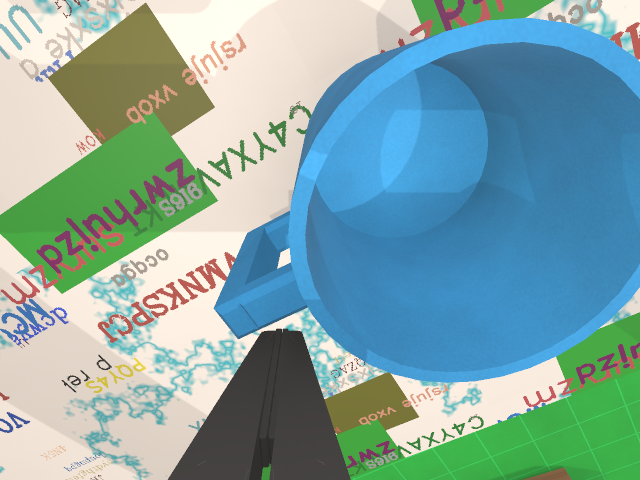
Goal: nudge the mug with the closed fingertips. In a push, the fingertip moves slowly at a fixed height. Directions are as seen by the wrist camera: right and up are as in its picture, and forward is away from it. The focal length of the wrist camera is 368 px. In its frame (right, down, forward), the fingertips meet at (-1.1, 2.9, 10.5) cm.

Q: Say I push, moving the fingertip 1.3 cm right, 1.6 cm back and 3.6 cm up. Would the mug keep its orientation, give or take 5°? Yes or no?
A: No

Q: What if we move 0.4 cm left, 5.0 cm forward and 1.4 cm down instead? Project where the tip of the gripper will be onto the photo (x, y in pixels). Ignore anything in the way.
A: (285, 341)

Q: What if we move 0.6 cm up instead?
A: (283, 319)

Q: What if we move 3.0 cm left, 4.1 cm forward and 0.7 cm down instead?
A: (216, 331)

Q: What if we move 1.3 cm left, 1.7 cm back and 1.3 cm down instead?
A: (223, 414)

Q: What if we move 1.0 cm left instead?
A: (247, 341)

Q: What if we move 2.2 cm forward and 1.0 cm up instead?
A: (289, 294)

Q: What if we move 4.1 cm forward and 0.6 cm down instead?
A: (293, 326)

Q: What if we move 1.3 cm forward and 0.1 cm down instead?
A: (287, 332)
